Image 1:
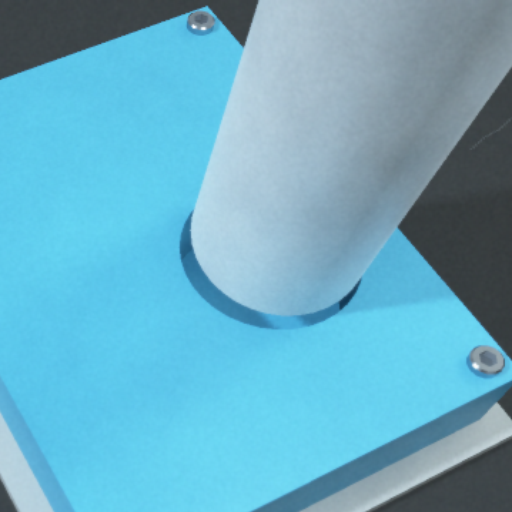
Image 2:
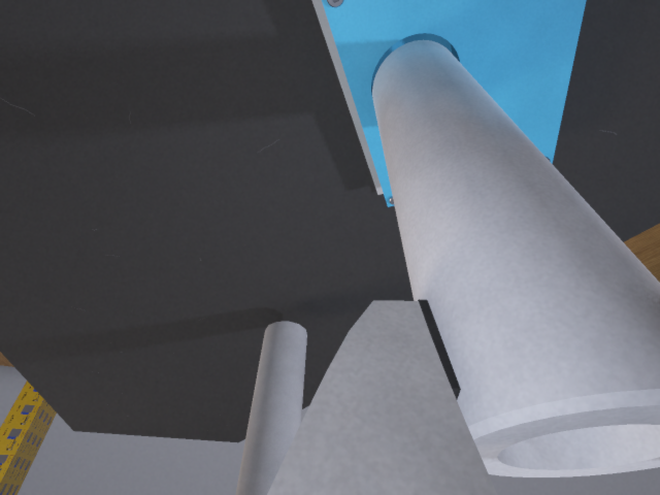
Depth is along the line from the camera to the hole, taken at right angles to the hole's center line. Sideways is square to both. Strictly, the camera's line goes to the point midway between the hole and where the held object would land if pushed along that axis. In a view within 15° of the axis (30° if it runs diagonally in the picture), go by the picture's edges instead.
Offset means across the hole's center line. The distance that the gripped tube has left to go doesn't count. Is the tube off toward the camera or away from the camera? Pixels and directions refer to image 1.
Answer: away from the camera
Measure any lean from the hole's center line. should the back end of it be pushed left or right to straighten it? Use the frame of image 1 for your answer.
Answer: left
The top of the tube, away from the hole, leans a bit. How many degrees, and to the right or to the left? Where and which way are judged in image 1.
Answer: 3.7° to the right
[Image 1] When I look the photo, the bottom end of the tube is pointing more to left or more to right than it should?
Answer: left
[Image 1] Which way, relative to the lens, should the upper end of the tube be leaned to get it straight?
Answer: Away from the lens
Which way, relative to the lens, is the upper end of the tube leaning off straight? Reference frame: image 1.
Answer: Toward the lens
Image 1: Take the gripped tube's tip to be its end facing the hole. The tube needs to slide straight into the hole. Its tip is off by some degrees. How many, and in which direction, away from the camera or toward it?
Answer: 6.0 degrees, away from the camera.
